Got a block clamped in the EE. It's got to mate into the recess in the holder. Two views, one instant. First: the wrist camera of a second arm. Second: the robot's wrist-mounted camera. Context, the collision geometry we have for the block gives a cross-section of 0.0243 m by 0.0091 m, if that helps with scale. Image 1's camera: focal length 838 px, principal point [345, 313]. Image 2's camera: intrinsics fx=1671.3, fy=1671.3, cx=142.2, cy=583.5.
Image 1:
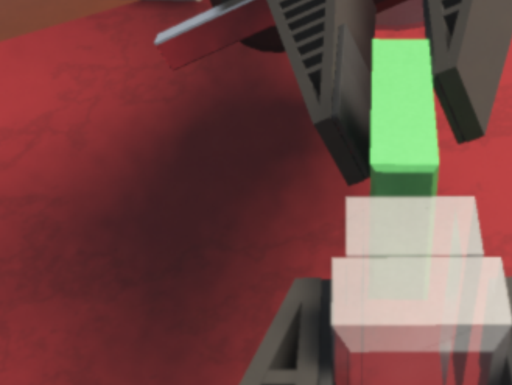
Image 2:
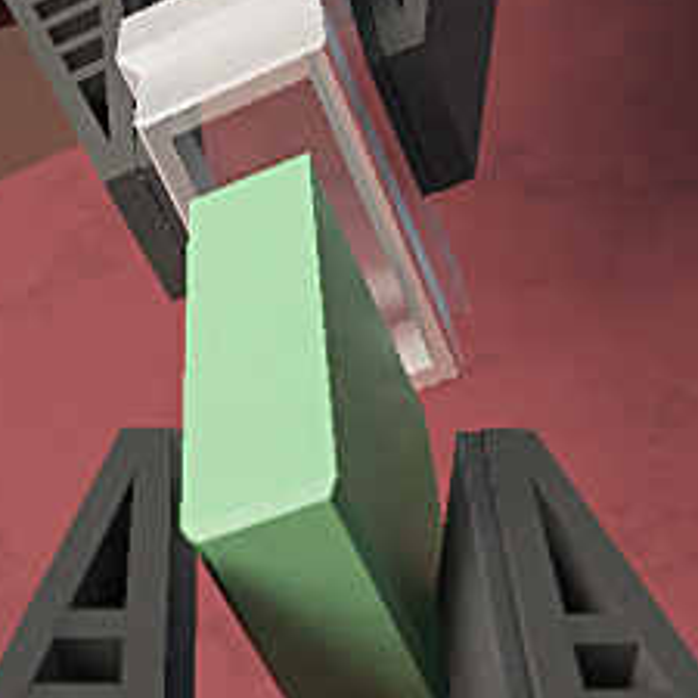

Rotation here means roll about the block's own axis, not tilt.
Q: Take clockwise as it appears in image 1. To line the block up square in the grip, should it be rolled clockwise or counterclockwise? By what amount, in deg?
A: counterclockwise, 25°
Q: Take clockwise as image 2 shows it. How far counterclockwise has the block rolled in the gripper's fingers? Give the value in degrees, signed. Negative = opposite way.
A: 25
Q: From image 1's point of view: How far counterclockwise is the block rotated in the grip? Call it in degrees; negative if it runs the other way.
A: -25
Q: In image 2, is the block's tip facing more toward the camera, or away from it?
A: away
